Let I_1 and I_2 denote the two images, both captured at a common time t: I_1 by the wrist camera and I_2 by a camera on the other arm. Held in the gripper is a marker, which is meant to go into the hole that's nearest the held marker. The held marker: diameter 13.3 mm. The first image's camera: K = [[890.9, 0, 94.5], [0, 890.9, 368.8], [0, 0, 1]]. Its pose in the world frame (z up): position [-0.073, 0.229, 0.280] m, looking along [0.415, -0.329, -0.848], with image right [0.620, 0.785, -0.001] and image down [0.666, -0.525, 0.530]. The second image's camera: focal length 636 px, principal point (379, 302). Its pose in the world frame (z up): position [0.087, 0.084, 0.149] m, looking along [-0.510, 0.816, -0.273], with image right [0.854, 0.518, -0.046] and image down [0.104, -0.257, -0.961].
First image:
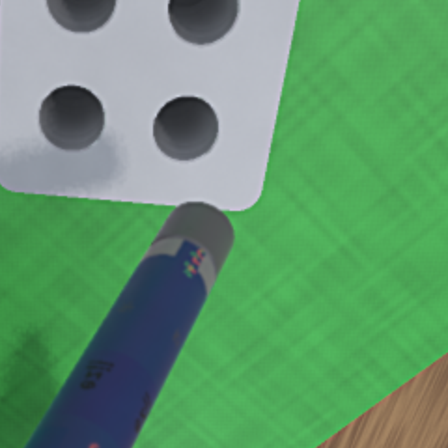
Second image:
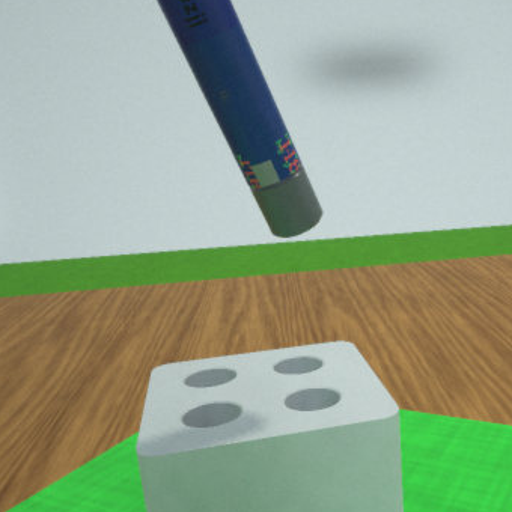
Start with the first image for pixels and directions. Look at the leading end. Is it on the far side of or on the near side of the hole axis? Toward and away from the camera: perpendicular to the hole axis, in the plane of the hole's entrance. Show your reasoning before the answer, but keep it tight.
The first image: leading end at (201, 230), hole at (185, 129)
The second image: leading end at (298, 225), hole at (312, 397)
Let g be the gap along the axis, d the offset away from the first image's camera, and s the offset to the right in the first image
s ≈ -2.2 mm
In the first image it looks 18.3 mm out along the axis: 0.31 g + 0.95 d + 0.02 s = 18.3
In the second image it looks 41.1 mm out along the axis: 0.91 g - 0.35 d + 0.2 s = 41.1
Solving: g = 47.2 mm, d = 3.9 mm
=> far side

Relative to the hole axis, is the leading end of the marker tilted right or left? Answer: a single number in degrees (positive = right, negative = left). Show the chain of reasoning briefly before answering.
Leading end at (201, 230)
50 mm back along its center line: (103, 404)
If it were straight, that would be at (237, 373)
The difference has a component of 139.8 px left
At about 6.98 px/mm, that's 139.8 / 6.98 = 20.0 mm
Its back end leans asin(20.0 / 50) = 24° that way, so its leading end points right
=> 24

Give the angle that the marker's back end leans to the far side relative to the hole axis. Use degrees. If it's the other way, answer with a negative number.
3

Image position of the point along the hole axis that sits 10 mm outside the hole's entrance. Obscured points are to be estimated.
(189, 143)

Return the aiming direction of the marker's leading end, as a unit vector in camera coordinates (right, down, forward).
[0.37, -0.62, 0.69]

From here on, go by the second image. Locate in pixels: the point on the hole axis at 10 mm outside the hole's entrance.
(309, 362)

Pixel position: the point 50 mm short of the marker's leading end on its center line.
(199, 10)

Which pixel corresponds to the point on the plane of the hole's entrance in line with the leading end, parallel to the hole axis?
(313, 405)

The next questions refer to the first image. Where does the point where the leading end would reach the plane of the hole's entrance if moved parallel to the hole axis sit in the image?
(180, 149)

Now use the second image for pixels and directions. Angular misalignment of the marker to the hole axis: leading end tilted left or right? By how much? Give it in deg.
right, 19°

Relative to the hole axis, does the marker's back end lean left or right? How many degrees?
left, 19°
